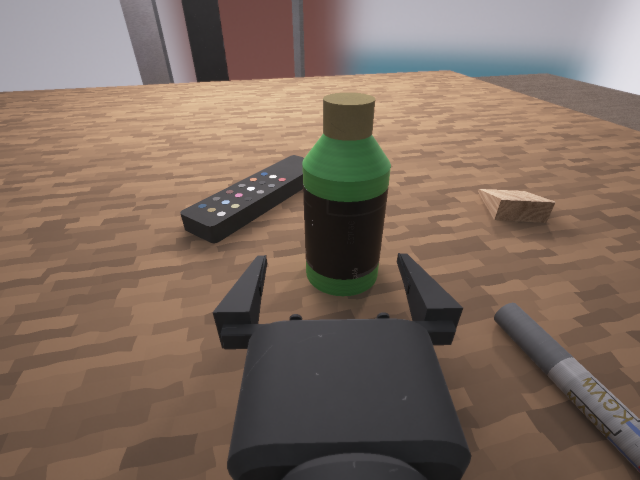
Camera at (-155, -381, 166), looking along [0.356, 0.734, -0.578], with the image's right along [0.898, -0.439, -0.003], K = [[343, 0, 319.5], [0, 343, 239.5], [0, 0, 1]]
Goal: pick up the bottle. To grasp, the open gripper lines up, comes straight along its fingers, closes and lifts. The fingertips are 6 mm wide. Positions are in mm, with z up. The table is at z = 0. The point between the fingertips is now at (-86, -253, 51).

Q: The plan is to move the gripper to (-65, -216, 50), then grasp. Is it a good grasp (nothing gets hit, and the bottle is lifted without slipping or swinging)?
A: Yes
